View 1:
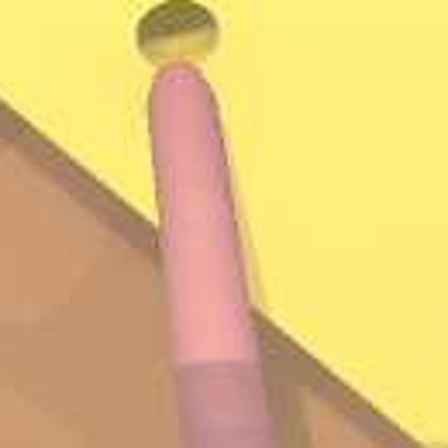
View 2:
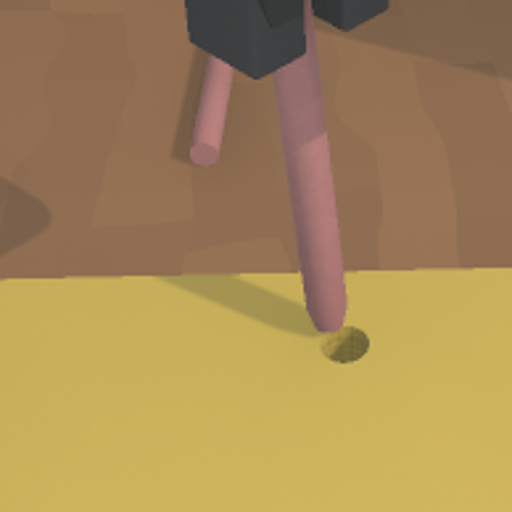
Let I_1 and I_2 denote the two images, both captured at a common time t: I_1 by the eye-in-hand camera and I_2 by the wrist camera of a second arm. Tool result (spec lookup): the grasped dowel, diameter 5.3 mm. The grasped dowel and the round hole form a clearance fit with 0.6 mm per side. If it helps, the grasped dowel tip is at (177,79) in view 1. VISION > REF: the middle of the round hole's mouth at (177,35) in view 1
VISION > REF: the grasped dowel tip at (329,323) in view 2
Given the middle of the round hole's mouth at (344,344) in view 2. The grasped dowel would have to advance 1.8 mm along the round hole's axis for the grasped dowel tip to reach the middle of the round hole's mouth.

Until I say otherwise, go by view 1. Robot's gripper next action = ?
Tilt the grasped dowel's rear end 6 degrees nearer to the camera, pivoting on its tip. Shift the grasped dowel 0.5 mm to the right and 2.8 mm nearer to the camera. Then push it straight in.
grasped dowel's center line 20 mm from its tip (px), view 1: (203,267)
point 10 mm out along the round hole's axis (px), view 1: (190,106)
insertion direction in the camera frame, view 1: [0.05, -0.47, 0.88]
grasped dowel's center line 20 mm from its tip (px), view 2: (312,200)
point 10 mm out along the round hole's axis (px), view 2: (343,289)
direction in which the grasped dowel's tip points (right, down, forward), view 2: [0.02, 0.83, 0.56]
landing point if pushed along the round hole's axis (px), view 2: (329,333)
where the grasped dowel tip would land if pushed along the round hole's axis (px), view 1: (175,66)
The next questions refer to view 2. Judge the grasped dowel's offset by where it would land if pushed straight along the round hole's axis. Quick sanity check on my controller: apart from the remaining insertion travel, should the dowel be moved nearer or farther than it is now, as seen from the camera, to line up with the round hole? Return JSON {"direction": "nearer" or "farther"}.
{"direction": "nearer"}
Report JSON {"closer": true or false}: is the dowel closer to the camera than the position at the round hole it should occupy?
{"closer": false}
